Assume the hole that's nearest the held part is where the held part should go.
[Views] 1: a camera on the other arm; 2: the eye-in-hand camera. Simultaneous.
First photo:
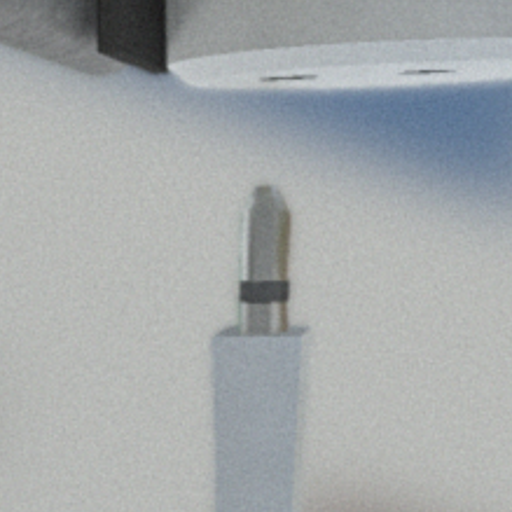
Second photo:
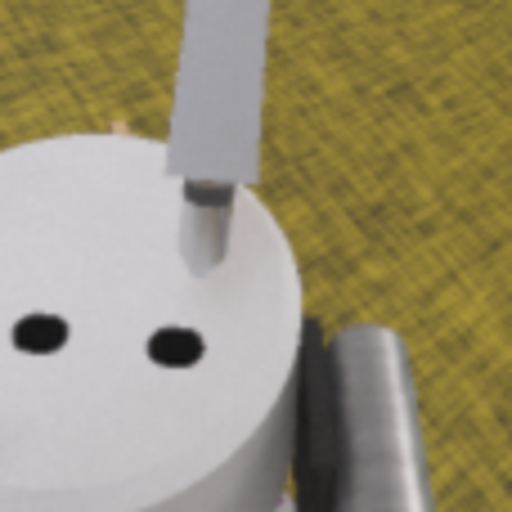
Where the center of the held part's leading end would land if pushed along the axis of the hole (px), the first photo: (262, 78)
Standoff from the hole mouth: 10.3 mm
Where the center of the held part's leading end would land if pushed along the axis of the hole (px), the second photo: (198, 357)
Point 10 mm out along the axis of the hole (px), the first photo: (292, 180)
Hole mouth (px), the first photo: (288, 78)
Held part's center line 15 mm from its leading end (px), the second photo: (214, 138)
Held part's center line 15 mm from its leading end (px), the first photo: (263, 342)

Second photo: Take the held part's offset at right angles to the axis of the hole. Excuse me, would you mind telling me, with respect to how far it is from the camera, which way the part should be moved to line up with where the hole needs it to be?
Farther from the camera

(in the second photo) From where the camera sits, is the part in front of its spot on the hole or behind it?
in front

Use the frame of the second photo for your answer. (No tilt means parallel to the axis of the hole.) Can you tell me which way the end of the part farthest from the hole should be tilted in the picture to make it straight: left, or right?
Left

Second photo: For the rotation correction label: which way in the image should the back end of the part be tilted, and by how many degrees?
Left, 3°
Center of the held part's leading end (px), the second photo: (200, 271)
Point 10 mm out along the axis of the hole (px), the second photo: (177, 263)
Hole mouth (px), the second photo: (175, 347)
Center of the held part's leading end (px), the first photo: (266, 184)
